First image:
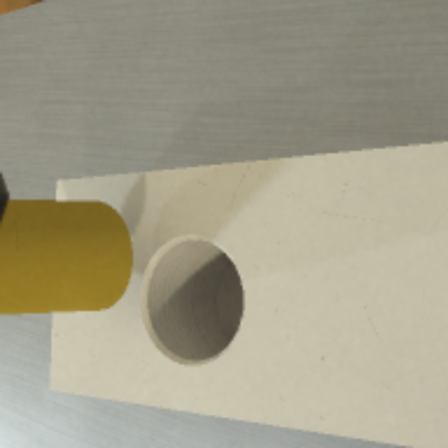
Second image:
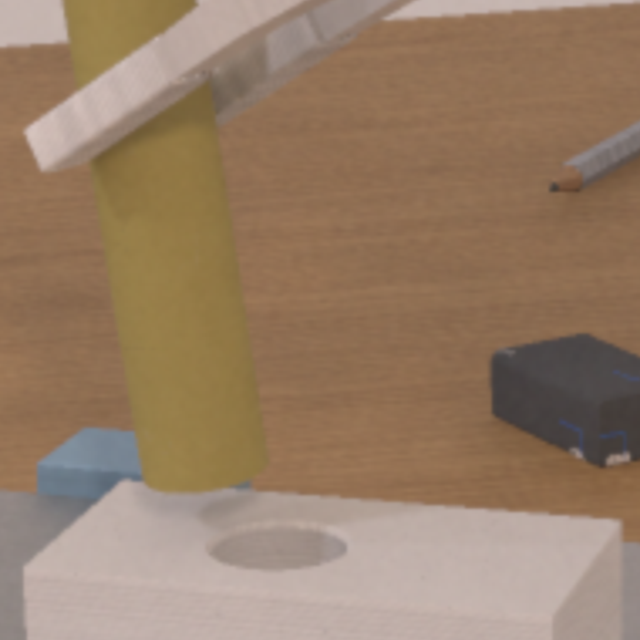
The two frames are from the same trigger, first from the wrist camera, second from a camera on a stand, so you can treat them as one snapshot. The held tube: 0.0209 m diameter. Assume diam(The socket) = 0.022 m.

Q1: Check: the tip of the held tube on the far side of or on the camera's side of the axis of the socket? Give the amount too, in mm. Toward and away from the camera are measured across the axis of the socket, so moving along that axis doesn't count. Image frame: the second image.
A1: far side, 12 mm
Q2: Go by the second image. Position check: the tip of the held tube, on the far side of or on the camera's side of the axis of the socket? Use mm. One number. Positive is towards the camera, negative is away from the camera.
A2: -12
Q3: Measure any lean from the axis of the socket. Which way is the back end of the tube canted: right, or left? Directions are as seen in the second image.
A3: It's canted left.
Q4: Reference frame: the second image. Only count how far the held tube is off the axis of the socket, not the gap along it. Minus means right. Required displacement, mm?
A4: -11 mm
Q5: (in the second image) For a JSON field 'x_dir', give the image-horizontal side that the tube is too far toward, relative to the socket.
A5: left
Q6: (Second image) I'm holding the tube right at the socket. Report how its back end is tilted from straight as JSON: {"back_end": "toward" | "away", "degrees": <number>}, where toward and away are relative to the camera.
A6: {"back_end": "toward", "degrees": 2}
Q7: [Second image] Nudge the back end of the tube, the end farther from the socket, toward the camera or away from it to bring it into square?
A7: Away from it
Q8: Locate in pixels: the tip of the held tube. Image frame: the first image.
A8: (95, 255)
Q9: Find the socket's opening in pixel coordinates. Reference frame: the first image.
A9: (189, 299)
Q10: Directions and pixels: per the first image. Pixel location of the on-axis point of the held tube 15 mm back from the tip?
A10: (31, 256)
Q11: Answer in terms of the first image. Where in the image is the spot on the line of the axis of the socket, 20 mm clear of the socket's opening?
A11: (111, 294)
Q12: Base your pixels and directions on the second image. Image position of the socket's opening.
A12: (278, 544)
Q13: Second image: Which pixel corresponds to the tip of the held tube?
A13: (205, 469)
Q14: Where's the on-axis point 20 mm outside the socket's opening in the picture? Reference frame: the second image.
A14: (275, 426)
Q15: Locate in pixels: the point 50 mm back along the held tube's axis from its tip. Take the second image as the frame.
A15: (158, 178)
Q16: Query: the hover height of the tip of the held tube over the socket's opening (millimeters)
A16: 9 mm
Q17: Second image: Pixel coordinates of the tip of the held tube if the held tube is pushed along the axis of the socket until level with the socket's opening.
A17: (207, 522)
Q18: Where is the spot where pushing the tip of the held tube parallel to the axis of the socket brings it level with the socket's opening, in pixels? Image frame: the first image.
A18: (129, 258)
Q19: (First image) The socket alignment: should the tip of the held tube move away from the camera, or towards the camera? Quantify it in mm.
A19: towards, 15 mm
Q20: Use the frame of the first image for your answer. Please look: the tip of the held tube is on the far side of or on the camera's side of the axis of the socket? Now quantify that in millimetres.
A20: far side, 15 mm
